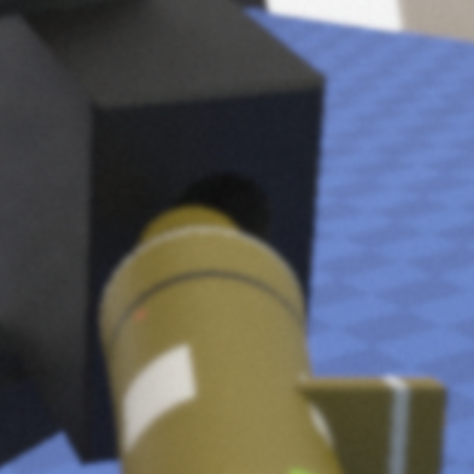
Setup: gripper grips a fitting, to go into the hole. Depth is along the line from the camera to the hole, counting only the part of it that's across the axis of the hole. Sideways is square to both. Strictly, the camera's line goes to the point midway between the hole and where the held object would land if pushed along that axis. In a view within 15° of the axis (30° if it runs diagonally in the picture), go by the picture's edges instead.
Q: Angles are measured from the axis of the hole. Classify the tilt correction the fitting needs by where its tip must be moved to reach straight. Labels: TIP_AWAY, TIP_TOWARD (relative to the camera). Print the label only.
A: TIP_TOWARD

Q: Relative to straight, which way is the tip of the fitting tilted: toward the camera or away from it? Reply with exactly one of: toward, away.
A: away

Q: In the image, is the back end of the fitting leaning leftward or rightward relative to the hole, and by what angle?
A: Leftward, 12.7°

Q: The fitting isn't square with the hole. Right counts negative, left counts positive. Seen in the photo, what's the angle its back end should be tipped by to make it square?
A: -12.7°

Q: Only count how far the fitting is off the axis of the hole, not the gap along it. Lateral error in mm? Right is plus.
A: -2.9 mm
